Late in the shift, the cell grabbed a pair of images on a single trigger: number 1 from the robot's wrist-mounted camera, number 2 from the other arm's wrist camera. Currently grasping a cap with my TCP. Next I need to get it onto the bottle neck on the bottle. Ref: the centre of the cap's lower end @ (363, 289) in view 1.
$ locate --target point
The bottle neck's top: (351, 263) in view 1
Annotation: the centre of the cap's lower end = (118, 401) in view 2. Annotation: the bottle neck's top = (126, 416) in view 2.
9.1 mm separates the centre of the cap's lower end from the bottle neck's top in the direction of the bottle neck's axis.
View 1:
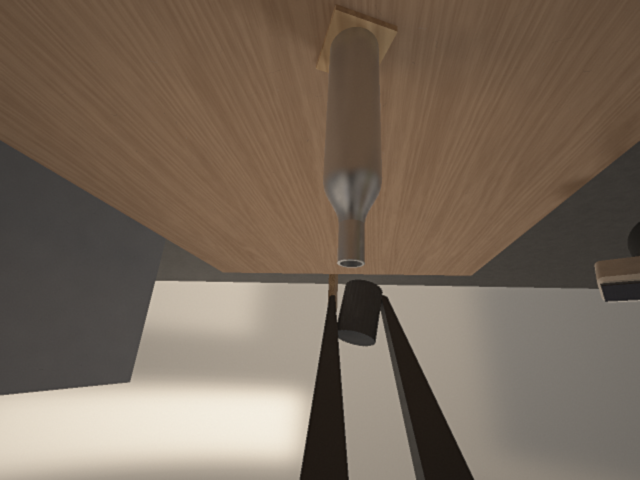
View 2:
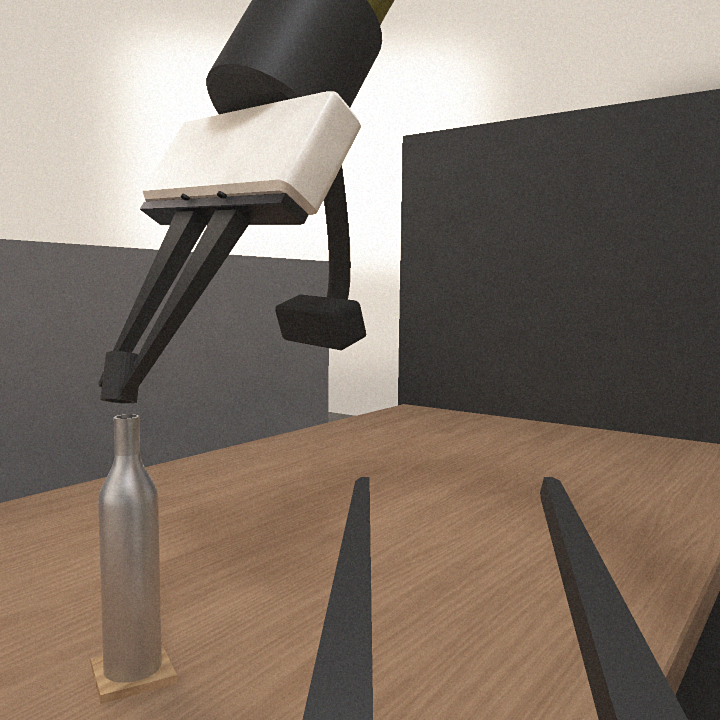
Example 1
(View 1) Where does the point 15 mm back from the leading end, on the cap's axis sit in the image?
(357, 321)

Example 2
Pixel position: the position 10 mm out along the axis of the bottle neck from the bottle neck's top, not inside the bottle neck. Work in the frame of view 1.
(350, 286)

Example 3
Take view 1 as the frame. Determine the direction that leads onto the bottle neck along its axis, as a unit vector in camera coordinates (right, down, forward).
[0.06, -0.93, 0.35]

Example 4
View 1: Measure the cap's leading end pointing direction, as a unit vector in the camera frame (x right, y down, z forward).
[0.25, -0.79, 0.55]

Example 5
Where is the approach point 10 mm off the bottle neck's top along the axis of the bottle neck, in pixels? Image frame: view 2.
(126, 396)

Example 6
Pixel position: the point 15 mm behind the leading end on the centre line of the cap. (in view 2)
(122, 369)

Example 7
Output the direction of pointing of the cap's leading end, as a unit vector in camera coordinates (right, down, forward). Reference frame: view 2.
[-0.04, 0.98, -0.21]

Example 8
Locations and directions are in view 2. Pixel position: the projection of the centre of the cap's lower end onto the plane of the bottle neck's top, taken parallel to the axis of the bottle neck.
(119, 420)

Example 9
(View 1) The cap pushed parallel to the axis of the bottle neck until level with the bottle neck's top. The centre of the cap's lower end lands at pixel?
(363, 268)

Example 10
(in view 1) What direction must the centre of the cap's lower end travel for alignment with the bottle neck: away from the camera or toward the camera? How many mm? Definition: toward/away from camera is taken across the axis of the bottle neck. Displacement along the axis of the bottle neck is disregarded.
7 mm toward

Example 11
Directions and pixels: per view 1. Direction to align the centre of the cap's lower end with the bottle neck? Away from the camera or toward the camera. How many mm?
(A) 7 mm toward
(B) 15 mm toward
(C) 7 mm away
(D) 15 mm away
A

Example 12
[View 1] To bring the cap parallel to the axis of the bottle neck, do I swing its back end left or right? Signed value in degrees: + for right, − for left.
9

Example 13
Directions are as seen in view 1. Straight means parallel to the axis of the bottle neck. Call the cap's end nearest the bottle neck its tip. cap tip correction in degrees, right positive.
-9

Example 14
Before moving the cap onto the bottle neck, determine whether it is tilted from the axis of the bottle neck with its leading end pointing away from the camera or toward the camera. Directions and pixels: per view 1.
Away

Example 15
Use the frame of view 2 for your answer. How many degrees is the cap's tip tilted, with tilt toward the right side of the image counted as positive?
-8°

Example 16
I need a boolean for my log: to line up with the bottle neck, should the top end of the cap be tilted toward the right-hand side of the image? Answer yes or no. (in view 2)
no
